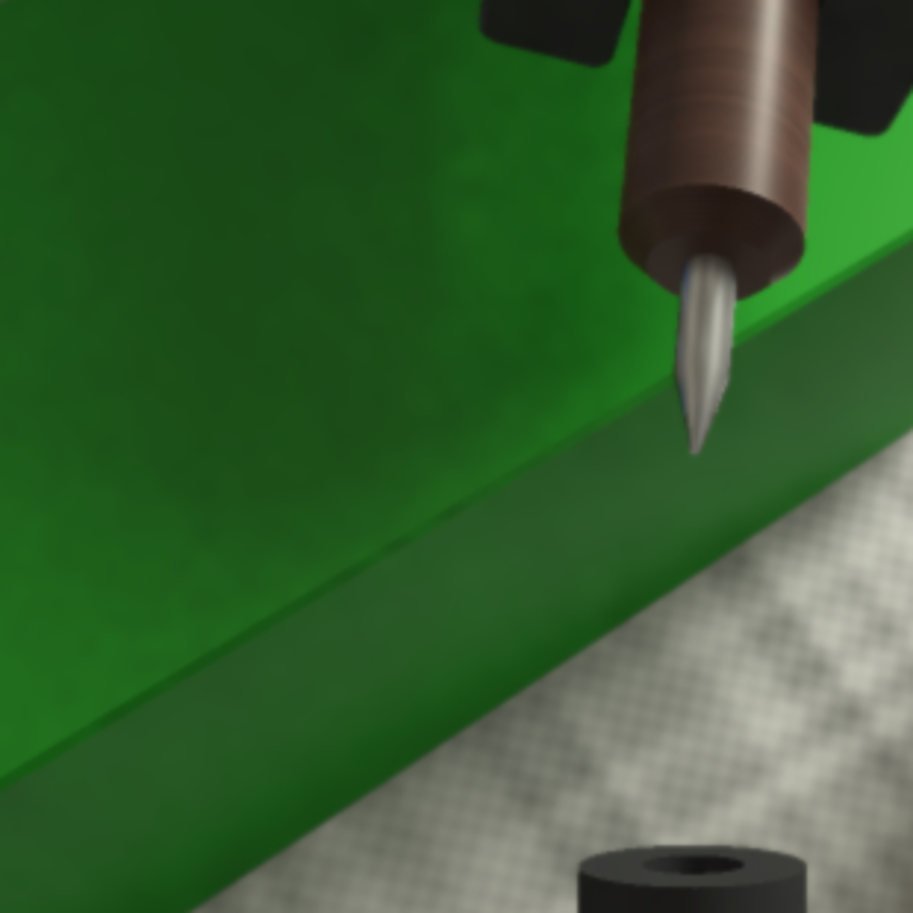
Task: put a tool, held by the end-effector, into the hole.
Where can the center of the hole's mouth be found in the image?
(693, 864)
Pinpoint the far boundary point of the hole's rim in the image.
(693, 855)
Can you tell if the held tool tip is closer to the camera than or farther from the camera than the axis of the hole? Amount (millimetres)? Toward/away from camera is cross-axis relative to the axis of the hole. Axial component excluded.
0 mm
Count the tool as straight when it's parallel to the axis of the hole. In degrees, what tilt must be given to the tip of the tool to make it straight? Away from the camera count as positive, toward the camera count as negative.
+21°
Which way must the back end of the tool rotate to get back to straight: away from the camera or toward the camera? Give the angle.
Toward the camera, 21°
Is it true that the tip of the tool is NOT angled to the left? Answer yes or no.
no
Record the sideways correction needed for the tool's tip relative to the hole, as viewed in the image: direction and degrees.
Right, 4°
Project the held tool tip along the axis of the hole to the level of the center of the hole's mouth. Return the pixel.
(692, 864)
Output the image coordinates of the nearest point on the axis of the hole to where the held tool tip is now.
(695, 452)
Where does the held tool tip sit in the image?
(694, 452)
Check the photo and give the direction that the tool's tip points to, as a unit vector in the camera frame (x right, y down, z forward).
[-0.06, 0.94, -0.33]
